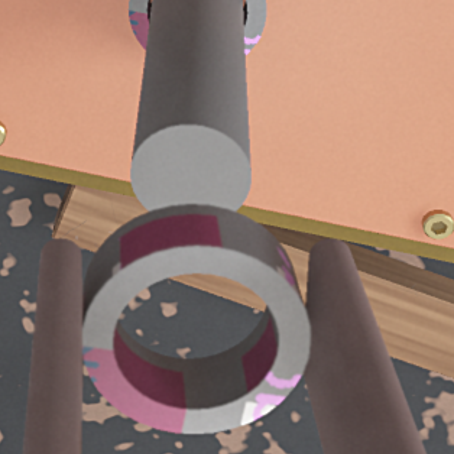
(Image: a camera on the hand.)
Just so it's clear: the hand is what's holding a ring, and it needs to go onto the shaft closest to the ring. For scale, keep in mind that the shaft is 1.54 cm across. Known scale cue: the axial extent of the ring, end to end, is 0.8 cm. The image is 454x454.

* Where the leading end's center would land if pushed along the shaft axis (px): [193, 177]
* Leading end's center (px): [189, 294]
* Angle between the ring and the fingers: 0°
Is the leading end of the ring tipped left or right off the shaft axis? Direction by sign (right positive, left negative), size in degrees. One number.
-6
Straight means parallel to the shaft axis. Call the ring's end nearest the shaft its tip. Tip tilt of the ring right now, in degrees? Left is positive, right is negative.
+6°
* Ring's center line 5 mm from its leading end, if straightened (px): [188, 327]
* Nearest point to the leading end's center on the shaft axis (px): [185, 294]
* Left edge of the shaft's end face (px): [130, 173]
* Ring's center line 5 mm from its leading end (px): [193, 325]
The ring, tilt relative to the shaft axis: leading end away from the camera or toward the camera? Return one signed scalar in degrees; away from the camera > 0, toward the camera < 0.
4
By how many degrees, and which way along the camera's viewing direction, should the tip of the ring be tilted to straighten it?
4° toward the camera
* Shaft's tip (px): [190, 176]
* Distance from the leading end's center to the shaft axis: 0.4 mm
